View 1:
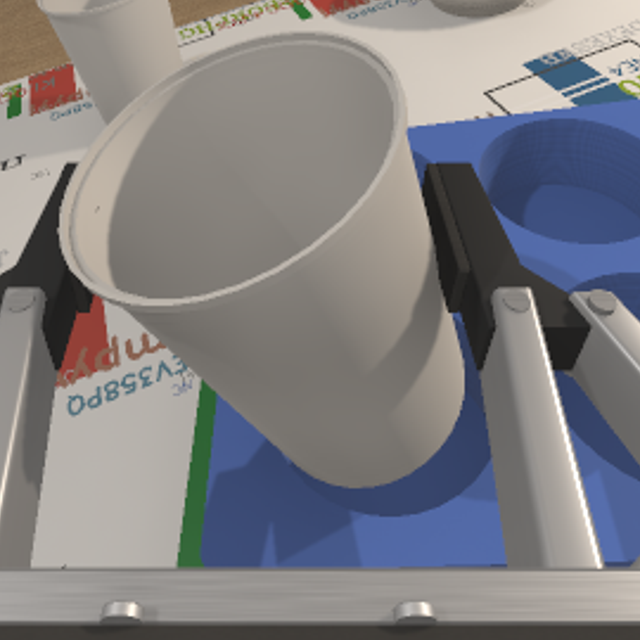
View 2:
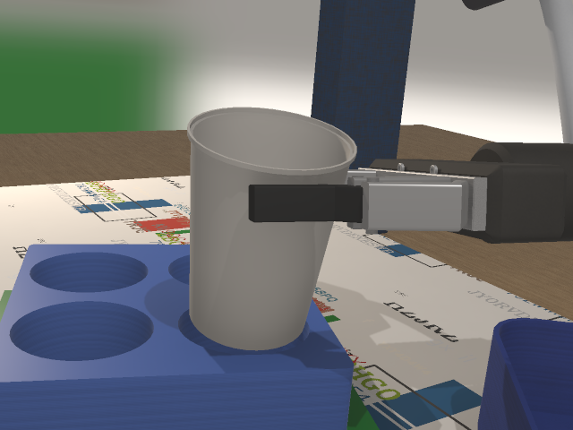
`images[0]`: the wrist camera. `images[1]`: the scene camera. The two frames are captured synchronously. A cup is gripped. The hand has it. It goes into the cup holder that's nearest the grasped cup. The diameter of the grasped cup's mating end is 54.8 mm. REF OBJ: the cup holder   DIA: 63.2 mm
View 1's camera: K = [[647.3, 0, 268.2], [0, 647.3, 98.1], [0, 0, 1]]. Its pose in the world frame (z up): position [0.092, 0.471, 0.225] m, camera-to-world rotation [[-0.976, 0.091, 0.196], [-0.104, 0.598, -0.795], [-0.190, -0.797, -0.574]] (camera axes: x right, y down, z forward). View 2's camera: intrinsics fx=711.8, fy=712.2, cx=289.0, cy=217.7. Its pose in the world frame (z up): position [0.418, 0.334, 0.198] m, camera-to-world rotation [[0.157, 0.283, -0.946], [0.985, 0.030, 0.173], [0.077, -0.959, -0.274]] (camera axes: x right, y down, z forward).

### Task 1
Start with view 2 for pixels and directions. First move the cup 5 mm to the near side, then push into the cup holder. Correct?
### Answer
No. That move goes the wrong way. Swing the cup's back end 4 degrees left and 11 degrees to the far side, pivoting on its leading end. Shift the cup 5 mm to the far side. Then slide it straight in.
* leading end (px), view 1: (361, 377)
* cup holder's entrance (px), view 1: (381, 389)
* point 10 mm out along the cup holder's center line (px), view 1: (377, 369)
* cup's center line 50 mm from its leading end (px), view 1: (296, 266)
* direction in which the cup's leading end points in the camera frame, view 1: [0.38, 0.74, 0.56]
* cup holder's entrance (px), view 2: (244, 324)
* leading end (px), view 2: (247, 314)
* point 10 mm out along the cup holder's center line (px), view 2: (245, 305)
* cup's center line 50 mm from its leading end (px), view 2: (260, 220)
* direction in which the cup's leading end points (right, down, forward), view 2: [-0.14, 0.89, 0.44]
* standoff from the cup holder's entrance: 7 mm
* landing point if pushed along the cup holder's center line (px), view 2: (246, 328)
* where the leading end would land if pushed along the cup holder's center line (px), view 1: (364, 391)

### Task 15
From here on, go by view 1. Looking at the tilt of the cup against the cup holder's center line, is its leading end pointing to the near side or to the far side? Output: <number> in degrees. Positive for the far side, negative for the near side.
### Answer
1
